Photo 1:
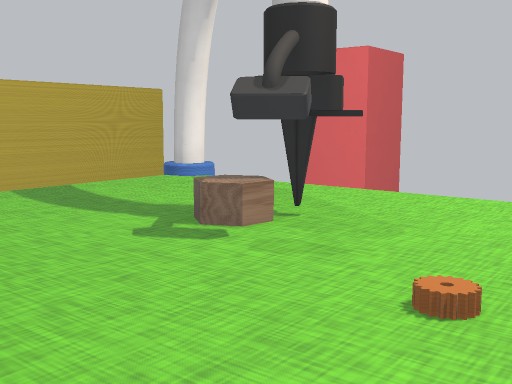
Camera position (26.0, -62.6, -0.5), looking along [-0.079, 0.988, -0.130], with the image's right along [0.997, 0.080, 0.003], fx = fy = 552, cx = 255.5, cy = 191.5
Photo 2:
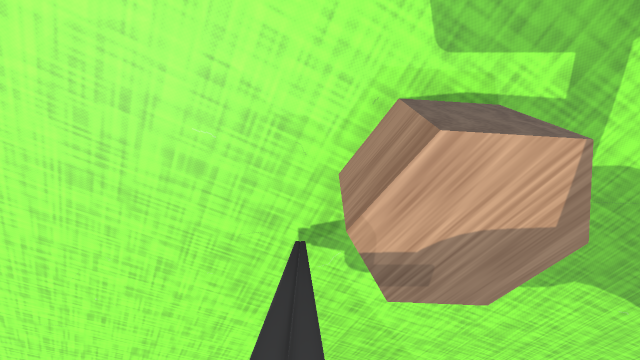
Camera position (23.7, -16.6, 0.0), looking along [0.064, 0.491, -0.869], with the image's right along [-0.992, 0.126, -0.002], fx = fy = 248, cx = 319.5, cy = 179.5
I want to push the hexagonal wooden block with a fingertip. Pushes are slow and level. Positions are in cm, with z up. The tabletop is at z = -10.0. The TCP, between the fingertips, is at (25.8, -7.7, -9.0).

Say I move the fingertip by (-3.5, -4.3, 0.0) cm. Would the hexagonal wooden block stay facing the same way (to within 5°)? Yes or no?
No

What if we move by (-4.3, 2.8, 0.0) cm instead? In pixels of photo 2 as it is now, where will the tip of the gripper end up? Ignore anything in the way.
(388, 279)

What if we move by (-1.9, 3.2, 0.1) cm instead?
(345, 289)

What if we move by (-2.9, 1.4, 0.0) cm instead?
(360, 264)

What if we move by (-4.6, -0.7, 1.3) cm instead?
(403, 249)
